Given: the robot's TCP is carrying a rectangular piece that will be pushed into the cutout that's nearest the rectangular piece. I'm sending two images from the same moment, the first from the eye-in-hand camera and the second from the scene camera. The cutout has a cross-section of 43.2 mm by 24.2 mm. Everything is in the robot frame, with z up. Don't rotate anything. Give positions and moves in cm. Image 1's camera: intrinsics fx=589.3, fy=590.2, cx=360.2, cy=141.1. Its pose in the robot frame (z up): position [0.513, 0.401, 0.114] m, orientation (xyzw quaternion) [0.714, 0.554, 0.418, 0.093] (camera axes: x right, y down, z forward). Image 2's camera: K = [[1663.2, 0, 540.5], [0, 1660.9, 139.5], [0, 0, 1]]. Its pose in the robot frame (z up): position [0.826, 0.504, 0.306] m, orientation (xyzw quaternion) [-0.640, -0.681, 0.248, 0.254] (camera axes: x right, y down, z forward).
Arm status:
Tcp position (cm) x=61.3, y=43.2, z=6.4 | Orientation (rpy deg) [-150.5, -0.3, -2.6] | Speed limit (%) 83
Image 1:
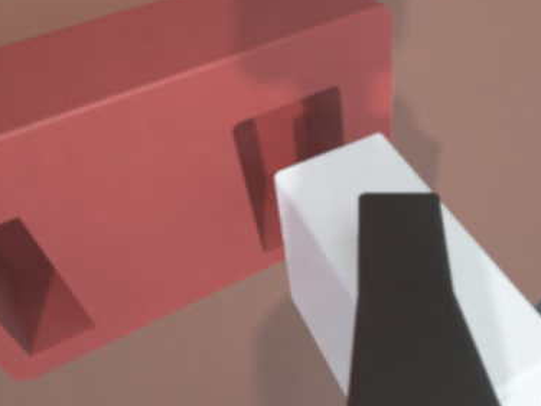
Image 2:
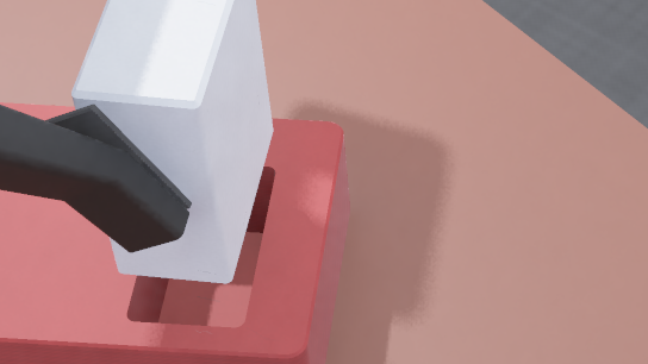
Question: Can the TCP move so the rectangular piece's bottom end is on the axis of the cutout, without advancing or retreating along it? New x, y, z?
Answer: x=61.2, y=43.1, z=6.4
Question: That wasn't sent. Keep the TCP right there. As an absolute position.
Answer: x=61.3, y=43.2, z=6.4
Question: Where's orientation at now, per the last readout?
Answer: [-150.5, -0.3, -2.6]
